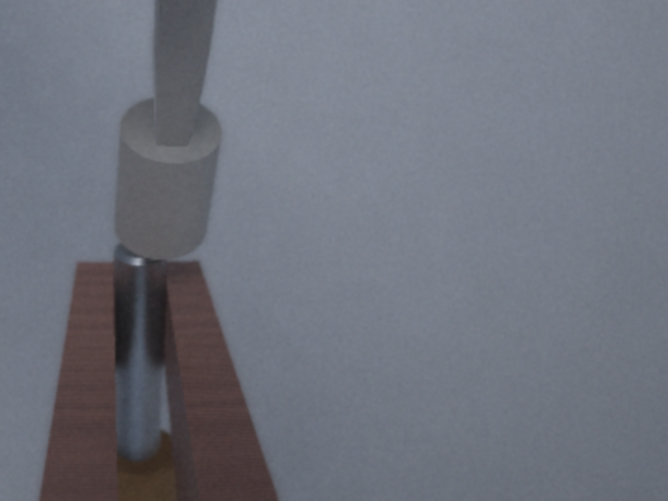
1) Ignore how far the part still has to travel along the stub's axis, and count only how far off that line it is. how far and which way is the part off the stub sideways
2.5 mm right
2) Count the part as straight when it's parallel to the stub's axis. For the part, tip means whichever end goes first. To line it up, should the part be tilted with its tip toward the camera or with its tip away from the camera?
Tilt it 17° with its tip toward the camera.
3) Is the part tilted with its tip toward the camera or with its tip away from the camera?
It's tilted 17° with its tip away from the camera.
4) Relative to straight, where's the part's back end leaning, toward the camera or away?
It's leaning toward the camera.
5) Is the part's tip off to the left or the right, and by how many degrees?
The left, 3°
